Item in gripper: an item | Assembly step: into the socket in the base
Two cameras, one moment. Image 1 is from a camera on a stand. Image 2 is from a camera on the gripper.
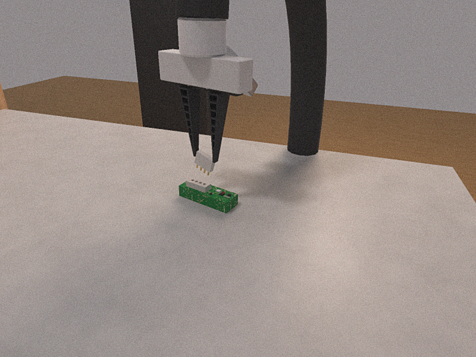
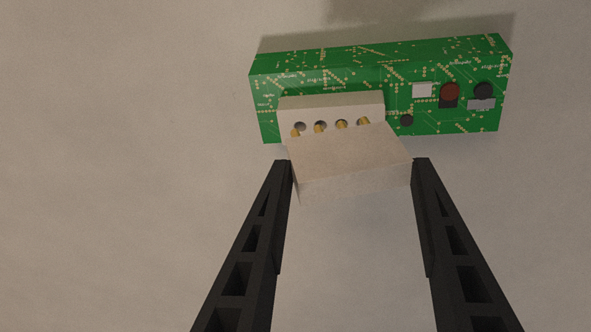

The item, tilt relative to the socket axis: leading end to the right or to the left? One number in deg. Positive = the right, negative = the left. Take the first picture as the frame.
-13

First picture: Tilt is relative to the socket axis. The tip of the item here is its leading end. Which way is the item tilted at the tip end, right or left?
Left

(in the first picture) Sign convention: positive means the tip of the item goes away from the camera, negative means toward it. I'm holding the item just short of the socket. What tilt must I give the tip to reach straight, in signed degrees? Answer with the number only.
-10

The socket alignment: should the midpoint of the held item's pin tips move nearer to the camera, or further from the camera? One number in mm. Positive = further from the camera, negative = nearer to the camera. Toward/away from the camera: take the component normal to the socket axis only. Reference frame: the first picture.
-8
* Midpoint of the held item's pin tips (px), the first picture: (202, 171)
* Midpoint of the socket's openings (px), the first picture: (198, 182)
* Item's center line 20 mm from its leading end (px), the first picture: (204, 161)
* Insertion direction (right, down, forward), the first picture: [-0.02, 0.89, 0.45]
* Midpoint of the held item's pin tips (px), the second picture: (329, 126)
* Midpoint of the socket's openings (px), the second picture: (331, 125)
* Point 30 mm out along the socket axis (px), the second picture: (328, 176)
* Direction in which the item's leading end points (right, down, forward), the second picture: [-0.18, -0.59, 0.79]
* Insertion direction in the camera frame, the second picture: [0.09, -0.63, 0.77]
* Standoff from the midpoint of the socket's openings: 16 mm
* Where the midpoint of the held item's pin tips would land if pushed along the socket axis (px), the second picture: (330, 102)
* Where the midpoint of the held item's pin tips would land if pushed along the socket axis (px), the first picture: (202, 179)
